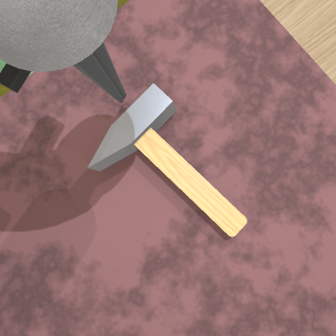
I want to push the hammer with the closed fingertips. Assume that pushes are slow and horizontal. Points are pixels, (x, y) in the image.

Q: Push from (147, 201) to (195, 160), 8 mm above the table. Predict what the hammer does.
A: It slides, and turns counterclockwise by about 30° (seen from above).
